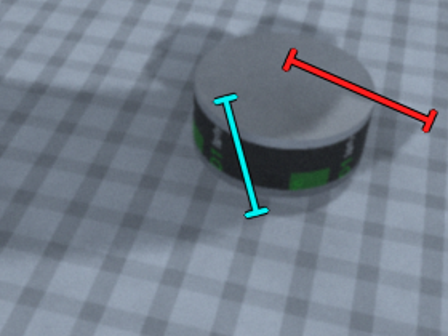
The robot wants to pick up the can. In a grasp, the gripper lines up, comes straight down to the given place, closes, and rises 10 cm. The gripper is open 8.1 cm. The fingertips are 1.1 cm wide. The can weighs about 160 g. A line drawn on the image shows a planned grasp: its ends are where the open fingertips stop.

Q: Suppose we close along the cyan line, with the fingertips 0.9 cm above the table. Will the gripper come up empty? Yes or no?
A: Yes
